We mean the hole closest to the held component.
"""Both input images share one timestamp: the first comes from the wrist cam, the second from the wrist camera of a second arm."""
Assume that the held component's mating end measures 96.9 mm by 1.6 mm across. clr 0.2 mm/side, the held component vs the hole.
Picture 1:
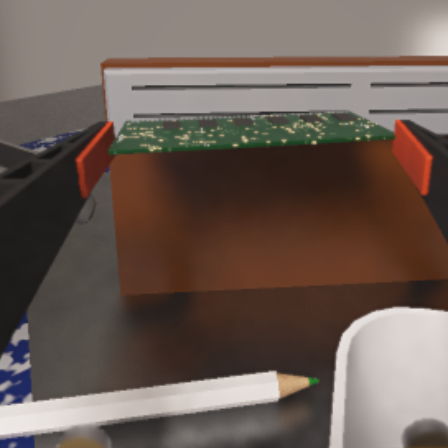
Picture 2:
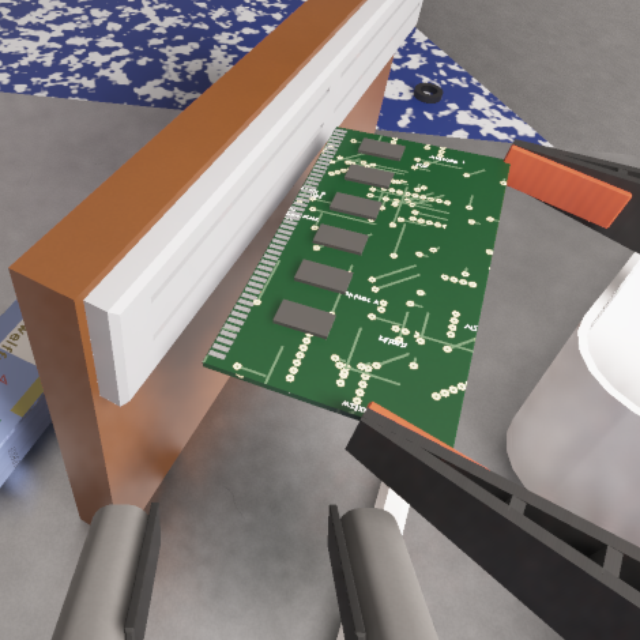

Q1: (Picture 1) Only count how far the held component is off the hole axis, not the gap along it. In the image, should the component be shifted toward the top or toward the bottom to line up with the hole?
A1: Toward the bottom
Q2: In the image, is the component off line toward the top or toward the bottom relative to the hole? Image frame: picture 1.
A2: Toward the top
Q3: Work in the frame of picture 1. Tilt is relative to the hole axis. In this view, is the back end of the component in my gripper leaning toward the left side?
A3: No
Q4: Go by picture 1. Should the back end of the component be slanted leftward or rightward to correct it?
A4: It should be slanted leftward.
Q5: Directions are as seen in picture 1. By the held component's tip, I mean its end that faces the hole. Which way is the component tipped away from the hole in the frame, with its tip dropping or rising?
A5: dropping
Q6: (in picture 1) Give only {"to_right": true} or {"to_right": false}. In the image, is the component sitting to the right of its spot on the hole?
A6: {"to_right": false}
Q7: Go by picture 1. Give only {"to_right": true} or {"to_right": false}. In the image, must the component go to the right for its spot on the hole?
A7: {"to_right": true}
